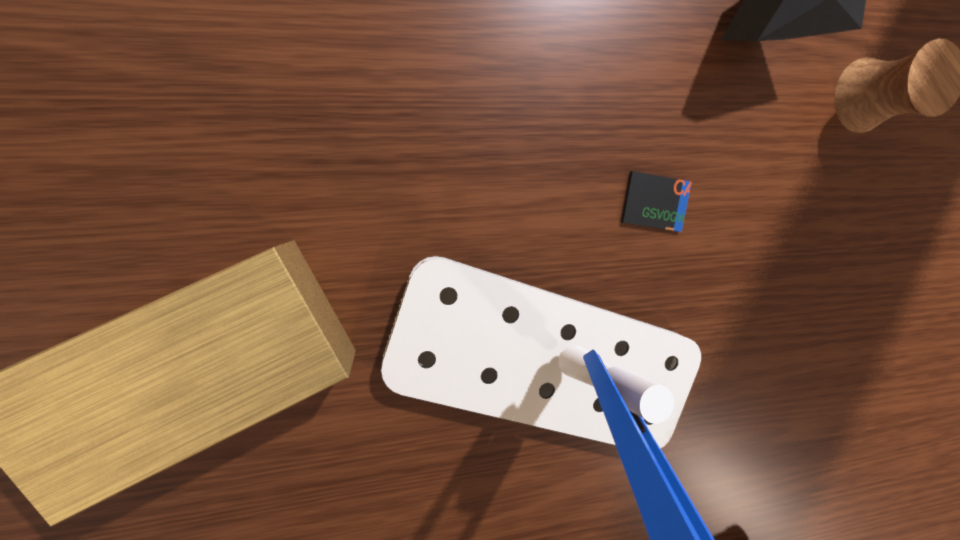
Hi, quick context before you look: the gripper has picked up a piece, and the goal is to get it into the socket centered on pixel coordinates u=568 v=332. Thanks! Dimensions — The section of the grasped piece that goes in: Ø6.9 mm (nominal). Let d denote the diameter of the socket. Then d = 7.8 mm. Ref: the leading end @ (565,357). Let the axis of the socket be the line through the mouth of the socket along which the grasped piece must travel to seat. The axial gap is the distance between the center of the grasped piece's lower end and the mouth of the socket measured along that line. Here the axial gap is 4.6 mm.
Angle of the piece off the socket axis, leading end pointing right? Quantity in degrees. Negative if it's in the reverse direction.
-1
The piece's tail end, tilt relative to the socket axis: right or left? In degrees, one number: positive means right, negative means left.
1
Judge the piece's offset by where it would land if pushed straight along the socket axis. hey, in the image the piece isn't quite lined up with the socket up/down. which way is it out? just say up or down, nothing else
down
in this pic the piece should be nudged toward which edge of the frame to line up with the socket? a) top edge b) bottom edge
a
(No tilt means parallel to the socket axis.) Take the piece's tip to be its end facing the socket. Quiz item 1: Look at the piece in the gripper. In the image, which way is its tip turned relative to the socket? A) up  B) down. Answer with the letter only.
B
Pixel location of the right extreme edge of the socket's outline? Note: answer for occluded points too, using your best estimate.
(576,331)
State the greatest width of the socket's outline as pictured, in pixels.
17
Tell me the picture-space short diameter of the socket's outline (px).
15
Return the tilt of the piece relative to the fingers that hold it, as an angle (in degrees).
23
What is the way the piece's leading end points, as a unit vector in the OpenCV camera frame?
[-0.22, -0.01, 0.97]
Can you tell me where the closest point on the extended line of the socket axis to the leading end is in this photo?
(572,335)
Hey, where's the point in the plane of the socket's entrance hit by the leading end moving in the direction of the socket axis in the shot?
(561,353)
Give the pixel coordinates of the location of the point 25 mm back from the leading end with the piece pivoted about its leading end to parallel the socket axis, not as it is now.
(591,380)
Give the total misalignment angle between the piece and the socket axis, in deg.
8
